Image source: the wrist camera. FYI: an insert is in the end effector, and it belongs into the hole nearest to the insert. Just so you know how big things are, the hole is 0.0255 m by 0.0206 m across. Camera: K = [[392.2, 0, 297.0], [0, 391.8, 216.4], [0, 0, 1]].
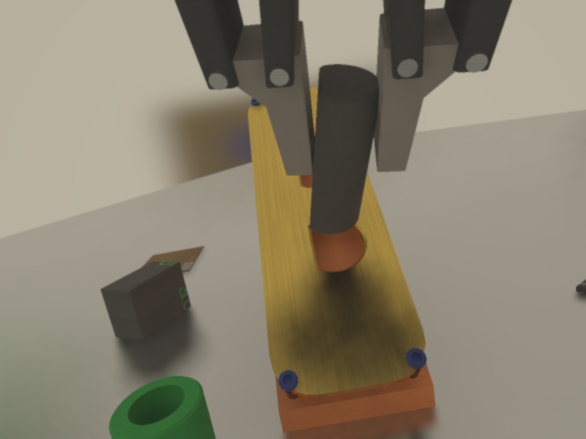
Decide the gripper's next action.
Swing the insert's back end 8 deg left and 7 deg to the near side, pivoting on its leading end. Roll it 11 deg counterclockwise, as seen from its back end. Shift the insert 1.1 mm right. Then push it straight in.
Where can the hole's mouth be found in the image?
(332, 242)
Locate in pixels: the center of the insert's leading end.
(327, 213)
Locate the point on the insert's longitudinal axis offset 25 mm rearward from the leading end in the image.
(333, 158)
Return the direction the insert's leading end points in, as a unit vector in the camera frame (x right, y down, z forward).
[-0.02, 0.72, 0.70]
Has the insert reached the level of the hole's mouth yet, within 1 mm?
no
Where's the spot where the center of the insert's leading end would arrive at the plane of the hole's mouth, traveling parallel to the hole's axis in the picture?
(330, 241)
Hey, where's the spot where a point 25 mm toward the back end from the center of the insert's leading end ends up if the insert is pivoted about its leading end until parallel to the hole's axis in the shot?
(323, 164)
